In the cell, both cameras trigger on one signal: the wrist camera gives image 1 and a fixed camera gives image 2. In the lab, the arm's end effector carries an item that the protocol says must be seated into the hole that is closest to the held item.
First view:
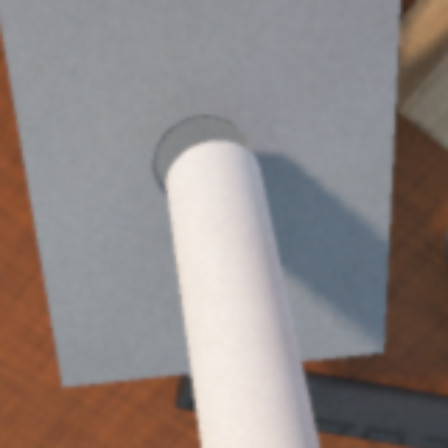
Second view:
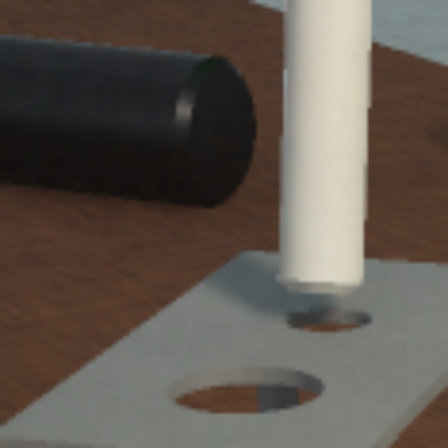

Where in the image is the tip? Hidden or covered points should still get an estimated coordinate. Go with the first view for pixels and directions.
(211, 171)

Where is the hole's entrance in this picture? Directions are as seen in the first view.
(202, 163)

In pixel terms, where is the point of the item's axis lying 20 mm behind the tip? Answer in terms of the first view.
(236, 315)

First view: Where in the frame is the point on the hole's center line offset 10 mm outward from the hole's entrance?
(211, 207)

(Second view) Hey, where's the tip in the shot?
(320, 293)

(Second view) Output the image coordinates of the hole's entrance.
(328, 318)

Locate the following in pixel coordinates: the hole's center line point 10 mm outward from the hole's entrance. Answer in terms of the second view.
(324, 229)

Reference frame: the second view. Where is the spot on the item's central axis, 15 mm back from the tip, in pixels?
(324, 153)

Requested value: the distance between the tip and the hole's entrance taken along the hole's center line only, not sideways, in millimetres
3.0 mm

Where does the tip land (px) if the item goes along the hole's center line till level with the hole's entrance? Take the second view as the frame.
(321, 319)

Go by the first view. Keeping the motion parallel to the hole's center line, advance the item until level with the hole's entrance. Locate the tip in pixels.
(209, 159)

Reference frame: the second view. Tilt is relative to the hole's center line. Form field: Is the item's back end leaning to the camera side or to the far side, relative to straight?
The back end leans 14° to the far side.

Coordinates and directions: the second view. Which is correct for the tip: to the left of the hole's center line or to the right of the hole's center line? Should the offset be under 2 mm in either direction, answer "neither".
neither

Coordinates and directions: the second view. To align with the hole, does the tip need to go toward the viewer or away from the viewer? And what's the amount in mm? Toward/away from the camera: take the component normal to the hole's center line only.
Away, 0.1 mm

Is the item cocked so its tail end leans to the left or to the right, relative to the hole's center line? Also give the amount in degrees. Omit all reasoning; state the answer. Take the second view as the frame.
Right, 4°

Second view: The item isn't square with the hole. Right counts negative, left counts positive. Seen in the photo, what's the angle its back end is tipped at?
-4°

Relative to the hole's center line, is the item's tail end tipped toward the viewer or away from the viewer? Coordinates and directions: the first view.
Away

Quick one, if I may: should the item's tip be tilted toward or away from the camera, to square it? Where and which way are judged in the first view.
Away

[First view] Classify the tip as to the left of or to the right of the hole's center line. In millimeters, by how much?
Right, 0.8 mm

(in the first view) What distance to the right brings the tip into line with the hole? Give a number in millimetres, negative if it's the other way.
-0.8
